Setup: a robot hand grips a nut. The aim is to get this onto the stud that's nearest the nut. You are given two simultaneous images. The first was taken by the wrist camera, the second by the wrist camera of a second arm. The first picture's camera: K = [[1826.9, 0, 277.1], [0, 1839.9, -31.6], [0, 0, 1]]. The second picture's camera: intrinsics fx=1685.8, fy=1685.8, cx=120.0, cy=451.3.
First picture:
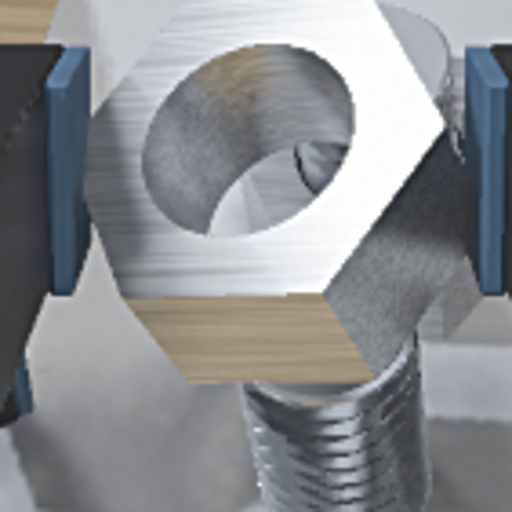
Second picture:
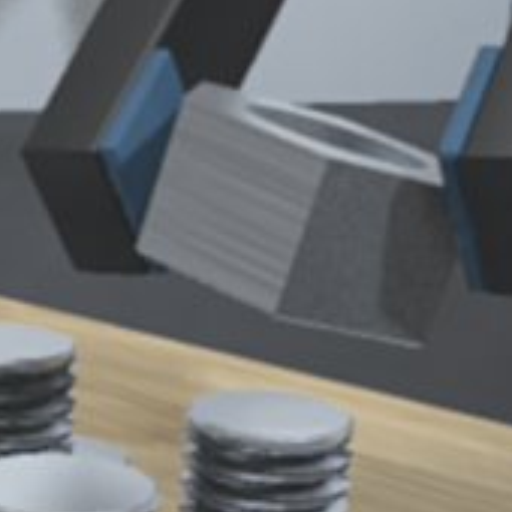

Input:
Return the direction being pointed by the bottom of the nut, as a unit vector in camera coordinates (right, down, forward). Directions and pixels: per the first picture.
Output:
[0.32, 0.61, 0.73]
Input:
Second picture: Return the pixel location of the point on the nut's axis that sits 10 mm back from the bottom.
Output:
(313, 197)
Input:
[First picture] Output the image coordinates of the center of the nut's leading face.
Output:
(305, 231)
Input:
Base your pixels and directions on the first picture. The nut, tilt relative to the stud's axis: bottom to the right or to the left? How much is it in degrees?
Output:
14° right
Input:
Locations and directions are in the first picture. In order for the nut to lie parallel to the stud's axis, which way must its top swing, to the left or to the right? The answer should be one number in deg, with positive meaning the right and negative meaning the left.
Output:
14
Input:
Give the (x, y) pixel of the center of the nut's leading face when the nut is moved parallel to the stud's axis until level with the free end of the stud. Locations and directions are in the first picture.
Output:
(318, 320)
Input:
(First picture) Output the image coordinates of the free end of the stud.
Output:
(322, 320)
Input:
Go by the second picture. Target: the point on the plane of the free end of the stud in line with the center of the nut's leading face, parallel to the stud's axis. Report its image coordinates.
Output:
(272, 412)
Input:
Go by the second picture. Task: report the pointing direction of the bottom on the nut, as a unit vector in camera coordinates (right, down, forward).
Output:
[-0.29, 0.90, 0.32]
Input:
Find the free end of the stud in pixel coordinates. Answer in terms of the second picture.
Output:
(270, 411)
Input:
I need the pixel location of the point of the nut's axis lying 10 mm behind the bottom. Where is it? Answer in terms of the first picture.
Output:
(272, 177)
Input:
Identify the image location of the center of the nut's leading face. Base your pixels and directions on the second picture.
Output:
(283, 282)
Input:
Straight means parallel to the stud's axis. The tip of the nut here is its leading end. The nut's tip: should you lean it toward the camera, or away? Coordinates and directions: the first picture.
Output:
toward
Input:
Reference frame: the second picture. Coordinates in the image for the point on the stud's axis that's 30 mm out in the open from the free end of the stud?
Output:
(292, 146)
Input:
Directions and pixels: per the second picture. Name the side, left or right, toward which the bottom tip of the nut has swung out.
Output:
left
